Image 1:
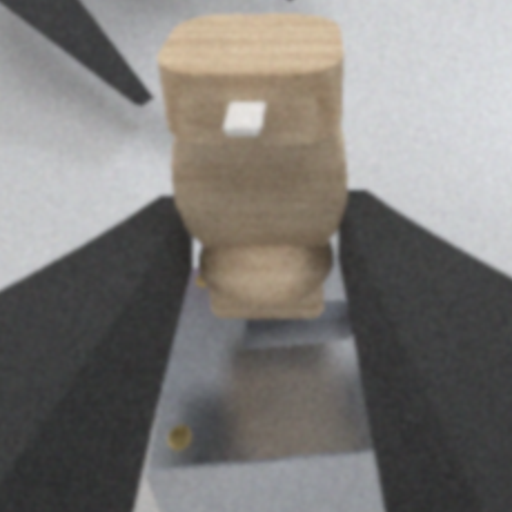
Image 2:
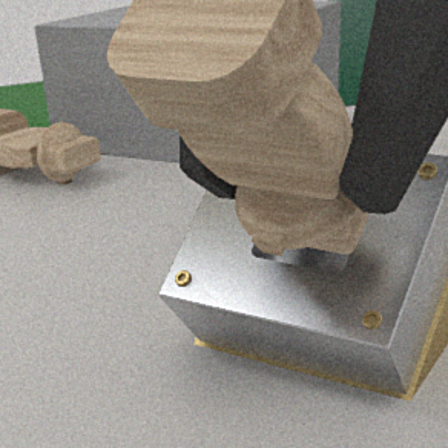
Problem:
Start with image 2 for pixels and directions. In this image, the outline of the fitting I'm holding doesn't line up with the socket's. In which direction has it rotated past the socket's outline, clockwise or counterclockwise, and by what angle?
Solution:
Clockwise, 3°.
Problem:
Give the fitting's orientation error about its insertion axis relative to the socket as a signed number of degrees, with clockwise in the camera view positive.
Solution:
3°
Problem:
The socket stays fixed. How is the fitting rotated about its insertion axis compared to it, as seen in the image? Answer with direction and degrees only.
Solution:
clockwise 3 degrees
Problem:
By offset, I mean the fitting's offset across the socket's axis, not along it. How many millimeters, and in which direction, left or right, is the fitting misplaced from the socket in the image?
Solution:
4.3 mm, right
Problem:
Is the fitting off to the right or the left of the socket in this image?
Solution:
The right
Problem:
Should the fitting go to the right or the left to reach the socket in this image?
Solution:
The left
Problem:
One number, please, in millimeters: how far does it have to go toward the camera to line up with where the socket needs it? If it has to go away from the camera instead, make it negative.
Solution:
-3.6 mm
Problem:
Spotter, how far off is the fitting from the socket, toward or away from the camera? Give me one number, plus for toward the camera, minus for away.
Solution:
+3.6 mm
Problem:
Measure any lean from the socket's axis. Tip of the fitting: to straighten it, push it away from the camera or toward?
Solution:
Away
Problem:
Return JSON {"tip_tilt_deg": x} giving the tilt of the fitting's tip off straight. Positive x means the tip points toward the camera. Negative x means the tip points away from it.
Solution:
{"tip_tilt_deg": 3}
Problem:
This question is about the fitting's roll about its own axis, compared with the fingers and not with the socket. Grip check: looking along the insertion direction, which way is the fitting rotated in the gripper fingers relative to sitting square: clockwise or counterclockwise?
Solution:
Clockwise
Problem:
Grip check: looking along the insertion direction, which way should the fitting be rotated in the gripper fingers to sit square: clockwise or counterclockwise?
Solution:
Counterclockwise
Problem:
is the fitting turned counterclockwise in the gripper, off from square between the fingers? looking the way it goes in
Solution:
no
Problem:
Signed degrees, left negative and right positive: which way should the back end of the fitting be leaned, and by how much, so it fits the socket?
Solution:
+3°
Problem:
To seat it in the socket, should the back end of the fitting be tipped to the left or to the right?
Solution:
right
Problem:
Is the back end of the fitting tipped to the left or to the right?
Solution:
left
